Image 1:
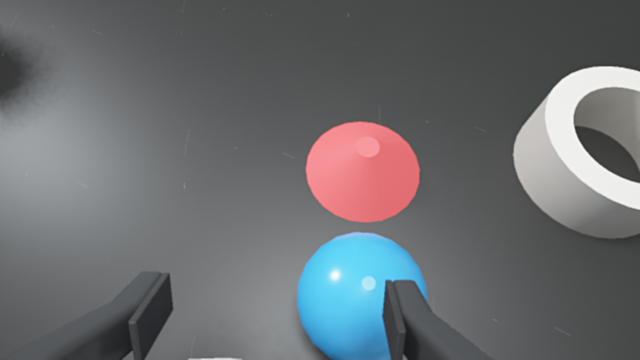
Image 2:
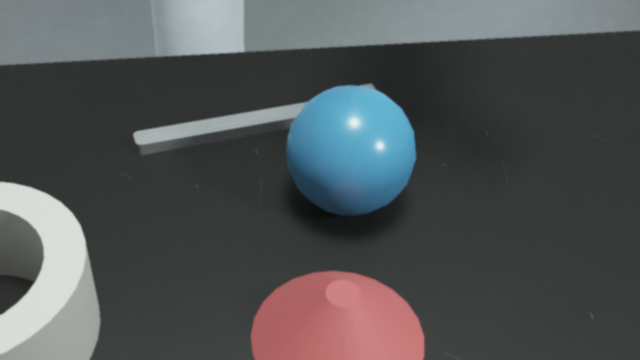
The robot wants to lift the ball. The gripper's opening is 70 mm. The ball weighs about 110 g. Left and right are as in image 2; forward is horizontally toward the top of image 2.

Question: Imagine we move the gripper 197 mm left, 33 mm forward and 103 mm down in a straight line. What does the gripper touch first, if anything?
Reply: Nothing
